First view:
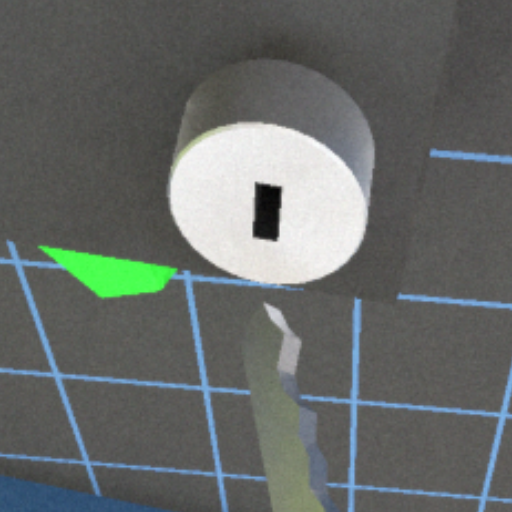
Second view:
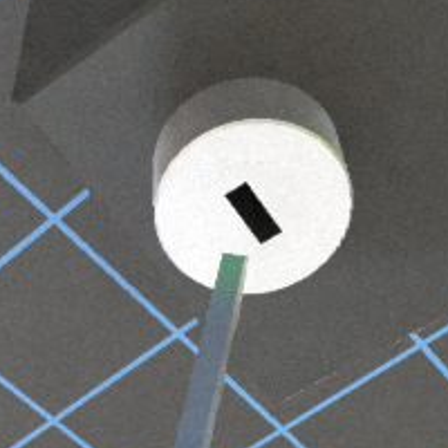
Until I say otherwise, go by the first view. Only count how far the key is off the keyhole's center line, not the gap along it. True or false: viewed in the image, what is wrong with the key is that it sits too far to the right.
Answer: True
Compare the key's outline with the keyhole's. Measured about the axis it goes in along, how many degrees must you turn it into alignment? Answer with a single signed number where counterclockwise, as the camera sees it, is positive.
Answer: +35 degrees
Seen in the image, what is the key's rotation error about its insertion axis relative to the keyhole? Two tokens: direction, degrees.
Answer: clockwise 35
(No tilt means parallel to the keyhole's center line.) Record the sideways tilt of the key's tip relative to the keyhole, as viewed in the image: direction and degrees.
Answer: Left, 16°
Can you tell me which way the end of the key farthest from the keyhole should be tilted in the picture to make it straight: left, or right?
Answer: Left
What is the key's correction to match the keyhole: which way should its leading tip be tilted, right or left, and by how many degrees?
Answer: Right, 16 degrees
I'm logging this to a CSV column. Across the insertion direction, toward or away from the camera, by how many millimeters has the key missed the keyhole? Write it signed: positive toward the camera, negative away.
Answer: -2.9
